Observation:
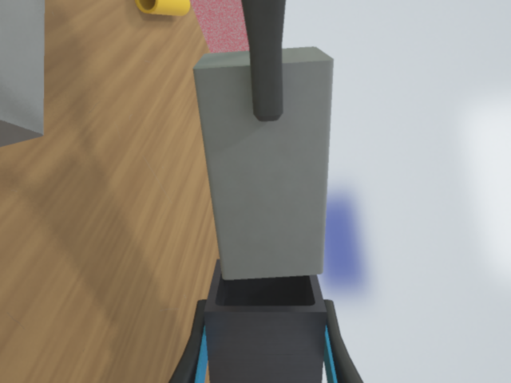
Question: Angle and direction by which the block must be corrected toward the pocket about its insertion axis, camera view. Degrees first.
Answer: 2° clockwise
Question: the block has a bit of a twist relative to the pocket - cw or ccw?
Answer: ccw
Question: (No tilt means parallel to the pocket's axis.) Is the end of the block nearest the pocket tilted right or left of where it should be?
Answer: right
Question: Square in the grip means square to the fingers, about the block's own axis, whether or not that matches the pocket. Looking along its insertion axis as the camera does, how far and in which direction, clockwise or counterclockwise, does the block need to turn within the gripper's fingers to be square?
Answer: It needs to turn 2° clockwise in the fingers.
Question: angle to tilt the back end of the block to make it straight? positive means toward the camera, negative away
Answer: -10°
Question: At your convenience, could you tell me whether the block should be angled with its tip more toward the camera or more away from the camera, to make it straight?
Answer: Toward
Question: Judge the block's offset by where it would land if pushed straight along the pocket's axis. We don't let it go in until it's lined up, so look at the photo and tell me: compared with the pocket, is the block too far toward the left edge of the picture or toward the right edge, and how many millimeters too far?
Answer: Toward the right edge, 2.3 mm
